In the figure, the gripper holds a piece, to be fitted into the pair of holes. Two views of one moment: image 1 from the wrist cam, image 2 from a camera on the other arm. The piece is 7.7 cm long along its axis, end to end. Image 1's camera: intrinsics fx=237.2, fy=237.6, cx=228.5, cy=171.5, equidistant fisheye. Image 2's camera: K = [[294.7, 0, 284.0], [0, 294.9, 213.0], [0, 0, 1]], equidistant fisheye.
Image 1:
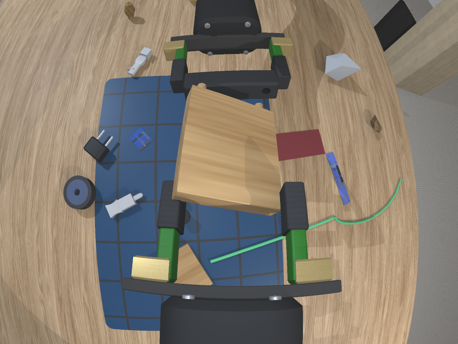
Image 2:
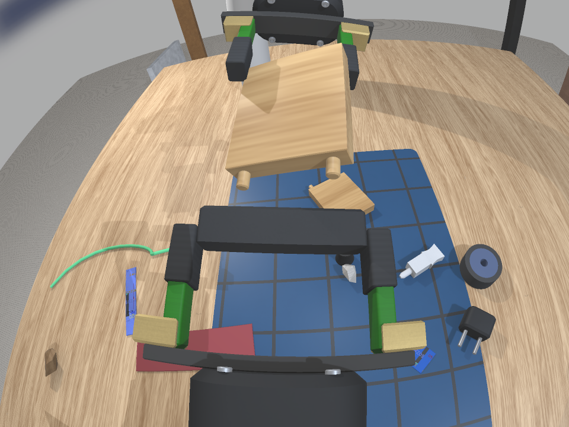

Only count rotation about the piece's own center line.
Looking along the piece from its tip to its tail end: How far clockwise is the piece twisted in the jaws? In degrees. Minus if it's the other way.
-25
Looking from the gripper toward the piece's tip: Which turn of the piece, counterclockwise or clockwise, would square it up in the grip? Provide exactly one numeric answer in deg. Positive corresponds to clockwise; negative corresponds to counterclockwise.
-25
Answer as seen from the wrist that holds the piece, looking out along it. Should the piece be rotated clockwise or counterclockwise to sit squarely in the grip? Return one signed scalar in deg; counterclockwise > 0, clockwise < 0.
+25
